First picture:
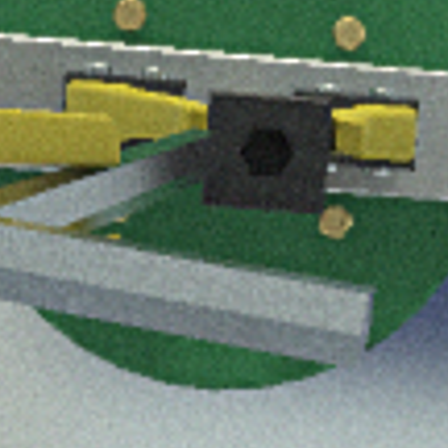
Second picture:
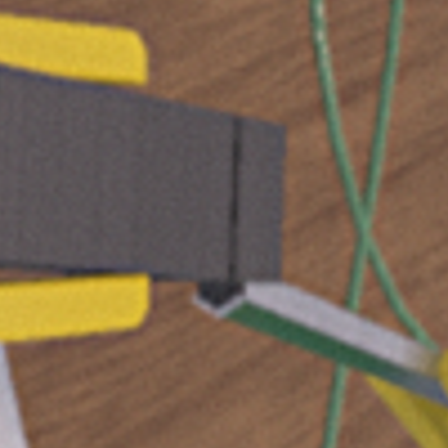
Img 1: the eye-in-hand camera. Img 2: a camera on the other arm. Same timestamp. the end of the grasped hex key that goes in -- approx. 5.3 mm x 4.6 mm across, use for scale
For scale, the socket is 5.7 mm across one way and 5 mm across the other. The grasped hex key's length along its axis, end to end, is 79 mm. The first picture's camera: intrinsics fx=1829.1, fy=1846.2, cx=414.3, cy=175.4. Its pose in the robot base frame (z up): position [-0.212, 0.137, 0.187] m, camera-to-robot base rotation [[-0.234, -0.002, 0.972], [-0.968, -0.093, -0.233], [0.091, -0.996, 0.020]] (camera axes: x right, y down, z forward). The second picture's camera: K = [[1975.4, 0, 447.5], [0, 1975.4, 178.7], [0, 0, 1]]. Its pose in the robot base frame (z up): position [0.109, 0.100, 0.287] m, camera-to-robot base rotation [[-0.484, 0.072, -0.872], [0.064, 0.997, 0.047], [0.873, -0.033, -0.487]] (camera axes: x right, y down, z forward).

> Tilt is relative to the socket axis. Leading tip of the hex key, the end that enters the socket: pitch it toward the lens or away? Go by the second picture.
Away
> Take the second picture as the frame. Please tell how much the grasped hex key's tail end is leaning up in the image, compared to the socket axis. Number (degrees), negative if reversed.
-10
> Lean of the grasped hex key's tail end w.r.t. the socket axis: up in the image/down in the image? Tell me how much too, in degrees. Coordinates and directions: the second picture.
10° down
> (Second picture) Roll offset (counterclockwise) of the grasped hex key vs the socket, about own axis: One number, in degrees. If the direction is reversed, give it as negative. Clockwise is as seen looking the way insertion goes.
-5
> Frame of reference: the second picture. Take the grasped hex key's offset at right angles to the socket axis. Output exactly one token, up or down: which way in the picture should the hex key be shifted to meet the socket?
up
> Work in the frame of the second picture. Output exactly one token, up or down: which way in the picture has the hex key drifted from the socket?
down
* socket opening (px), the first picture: [266, 152]
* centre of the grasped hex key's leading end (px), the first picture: [203, 152]
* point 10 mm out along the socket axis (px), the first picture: [265, 155]
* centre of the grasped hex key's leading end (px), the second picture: [219, 284]
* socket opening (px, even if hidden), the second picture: [223, 205]
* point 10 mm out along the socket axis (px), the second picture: [286, 214]
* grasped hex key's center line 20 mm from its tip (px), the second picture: [323, 328]
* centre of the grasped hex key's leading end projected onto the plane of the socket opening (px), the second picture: [215, 283]
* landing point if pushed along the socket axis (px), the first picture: [204, 151]
